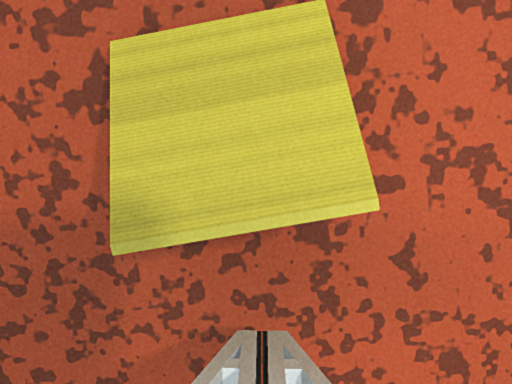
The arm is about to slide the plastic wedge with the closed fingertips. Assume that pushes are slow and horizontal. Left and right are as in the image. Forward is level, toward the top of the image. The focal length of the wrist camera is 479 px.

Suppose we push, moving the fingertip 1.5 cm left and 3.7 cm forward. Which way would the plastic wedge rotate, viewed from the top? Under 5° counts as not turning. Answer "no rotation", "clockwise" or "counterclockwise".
clockwise

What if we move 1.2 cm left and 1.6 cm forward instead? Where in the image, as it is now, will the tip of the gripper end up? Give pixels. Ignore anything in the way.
(205, 283)

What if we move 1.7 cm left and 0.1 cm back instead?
(185, 354)
